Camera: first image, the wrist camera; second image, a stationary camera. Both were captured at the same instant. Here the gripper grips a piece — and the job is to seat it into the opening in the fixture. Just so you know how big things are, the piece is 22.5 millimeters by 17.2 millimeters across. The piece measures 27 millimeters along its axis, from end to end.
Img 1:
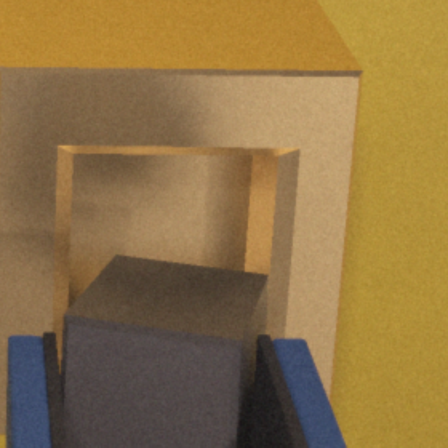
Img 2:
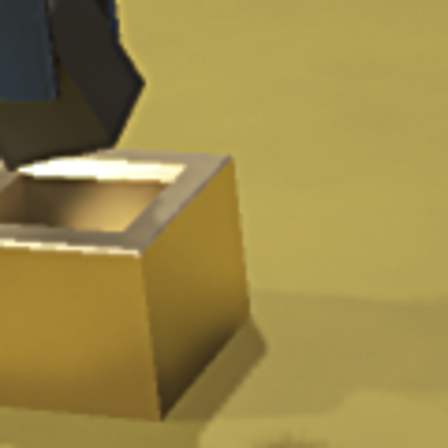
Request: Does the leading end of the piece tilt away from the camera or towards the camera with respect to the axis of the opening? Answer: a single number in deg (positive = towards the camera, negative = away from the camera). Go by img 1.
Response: -21

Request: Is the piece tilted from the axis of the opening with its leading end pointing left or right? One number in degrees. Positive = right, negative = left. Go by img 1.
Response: 13

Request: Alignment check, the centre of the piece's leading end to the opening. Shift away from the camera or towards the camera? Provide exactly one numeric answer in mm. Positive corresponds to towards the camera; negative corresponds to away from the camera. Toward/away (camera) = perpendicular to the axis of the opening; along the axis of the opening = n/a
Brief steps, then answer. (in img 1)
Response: Img 1: leading end at (186,362), opening at (171,274)
Img 2: leading end at (79,130), opening at (66,193)
Let g be the gap along the axis, d the offset away from img 1's camera, and s the offset to the right in img 1
s ≈ -0.7 mm
In img 1 it looks 9.6 mm out along the axis: 0.53 g + 0.85 d = 9.6
In img 2 it looks 10.5 mm out along the axis: 0.93 g - 0.08 d + 0.37 s = 10.5
Solving: g = 11.9 mm, d = 3.9 mm
=> 3.9

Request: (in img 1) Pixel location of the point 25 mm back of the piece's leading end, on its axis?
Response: (146,441)

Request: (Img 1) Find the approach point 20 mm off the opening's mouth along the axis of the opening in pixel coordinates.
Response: (196,375)

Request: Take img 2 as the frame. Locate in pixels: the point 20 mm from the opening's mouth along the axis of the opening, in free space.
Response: (52,86)

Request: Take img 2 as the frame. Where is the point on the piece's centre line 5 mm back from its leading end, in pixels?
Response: (65,108)

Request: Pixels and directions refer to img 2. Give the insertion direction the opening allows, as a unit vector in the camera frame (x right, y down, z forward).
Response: [0.12, 0.93, 0.36]

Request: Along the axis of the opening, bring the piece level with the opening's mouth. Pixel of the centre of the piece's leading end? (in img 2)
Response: (87,193)

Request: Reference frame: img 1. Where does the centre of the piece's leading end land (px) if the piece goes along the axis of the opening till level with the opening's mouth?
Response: (172,303)

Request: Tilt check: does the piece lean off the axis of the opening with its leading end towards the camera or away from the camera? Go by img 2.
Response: away

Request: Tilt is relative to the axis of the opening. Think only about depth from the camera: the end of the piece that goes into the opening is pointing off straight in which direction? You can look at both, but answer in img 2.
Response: Away from the camera
